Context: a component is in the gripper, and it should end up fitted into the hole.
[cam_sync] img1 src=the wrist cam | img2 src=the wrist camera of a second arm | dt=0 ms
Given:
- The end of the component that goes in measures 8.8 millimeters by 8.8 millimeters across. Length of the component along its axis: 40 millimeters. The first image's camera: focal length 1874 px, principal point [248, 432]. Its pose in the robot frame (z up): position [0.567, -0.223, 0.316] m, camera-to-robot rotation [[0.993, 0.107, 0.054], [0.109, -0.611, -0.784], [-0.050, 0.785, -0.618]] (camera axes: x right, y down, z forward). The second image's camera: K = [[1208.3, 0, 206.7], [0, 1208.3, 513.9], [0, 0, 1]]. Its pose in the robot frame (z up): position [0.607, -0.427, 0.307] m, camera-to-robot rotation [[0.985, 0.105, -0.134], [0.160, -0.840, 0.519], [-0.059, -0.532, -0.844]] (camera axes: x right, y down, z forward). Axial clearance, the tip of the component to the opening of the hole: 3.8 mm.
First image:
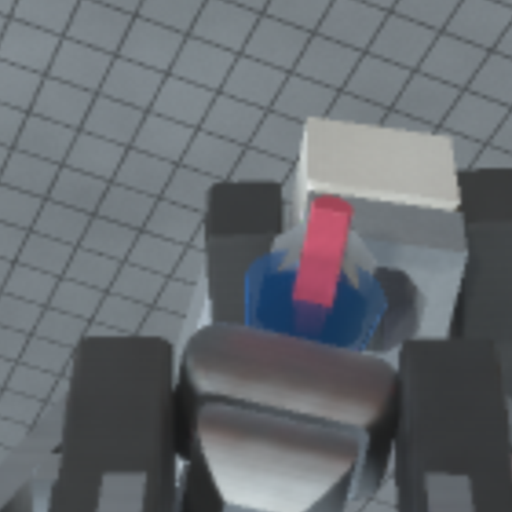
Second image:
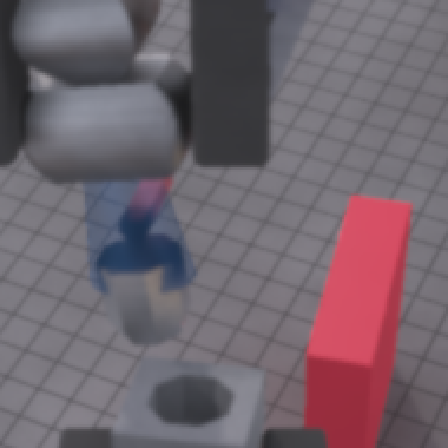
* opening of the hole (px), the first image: [373, 309]
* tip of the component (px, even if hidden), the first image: [324, 254]
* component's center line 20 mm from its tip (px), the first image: [293, 380]
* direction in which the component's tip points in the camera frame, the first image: [0.16, -0.57, 0.81]
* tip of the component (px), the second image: [153, 328]
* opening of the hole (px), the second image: [191, 400]
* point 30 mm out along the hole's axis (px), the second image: [183, 139]
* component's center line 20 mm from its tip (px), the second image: [118, 161]
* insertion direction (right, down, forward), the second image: [0.01, 0.74, 0.67]
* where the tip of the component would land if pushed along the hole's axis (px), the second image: [155, 356]
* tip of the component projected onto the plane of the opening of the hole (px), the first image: [324, 231]

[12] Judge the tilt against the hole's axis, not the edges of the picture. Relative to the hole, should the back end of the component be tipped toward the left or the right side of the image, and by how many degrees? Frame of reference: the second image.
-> Toward the right side, 8 degrees

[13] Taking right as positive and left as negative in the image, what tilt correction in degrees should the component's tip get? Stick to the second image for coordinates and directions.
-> -8°

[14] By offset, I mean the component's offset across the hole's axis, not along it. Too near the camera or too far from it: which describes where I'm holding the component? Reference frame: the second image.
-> Too far from it.

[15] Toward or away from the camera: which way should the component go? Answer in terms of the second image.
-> Toward the camera

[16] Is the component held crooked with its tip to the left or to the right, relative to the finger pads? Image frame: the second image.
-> right

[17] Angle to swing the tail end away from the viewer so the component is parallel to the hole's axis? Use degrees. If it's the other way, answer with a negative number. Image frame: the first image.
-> +2

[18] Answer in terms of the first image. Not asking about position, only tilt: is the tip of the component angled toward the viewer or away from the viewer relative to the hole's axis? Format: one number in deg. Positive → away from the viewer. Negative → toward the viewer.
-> +2
